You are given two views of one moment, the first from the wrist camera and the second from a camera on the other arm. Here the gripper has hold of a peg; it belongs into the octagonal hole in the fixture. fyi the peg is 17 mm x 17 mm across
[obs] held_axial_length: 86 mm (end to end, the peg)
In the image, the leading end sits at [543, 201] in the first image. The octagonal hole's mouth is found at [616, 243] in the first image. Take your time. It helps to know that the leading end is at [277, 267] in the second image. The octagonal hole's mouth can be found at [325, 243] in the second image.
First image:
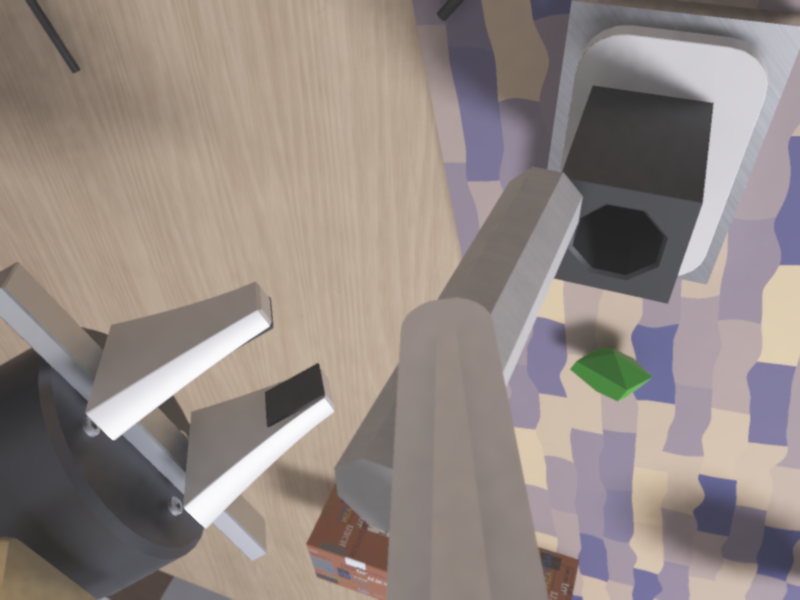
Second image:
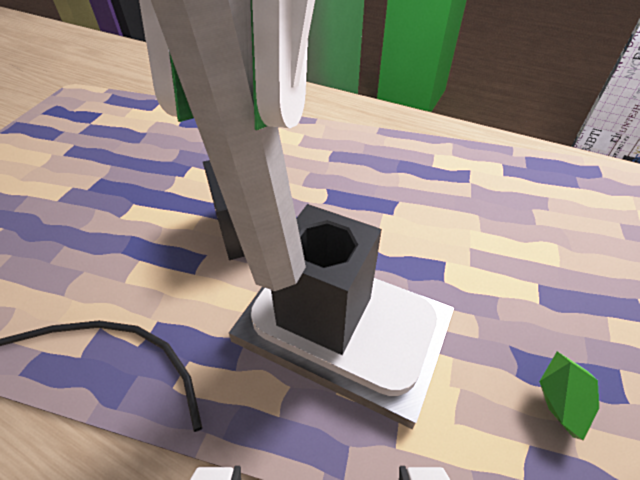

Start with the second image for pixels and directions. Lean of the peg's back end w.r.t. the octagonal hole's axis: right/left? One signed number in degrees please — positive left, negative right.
+5
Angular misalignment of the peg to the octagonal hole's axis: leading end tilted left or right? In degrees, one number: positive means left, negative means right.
-5
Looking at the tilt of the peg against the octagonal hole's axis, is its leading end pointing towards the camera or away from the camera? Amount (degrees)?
away, 1°
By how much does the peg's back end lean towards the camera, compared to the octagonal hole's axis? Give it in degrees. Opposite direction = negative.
+1
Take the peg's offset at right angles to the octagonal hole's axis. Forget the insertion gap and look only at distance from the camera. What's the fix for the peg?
Move it away from the camera.
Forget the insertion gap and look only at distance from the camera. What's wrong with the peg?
Too close to the camera.
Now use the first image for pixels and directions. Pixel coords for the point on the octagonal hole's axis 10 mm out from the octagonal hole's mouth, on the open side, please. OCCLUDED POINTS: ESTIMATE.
[609, 270]
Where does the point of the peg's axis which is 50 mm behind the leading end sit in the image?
[470, 342]
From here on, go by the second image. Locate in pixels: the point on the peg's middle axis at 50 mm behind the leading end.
[241, 139]
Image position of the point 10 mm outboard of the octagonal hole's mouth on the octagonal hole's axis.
[325, 222]
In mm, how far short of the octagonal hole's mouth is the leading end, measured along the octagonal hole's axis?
1 mm
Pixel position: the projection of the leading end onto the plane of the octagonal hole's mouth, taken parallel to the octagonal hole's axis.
[278, 270]
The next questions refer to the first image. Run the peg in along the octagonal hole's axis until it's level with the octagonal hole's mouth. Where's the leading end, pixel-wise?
[544, 198]
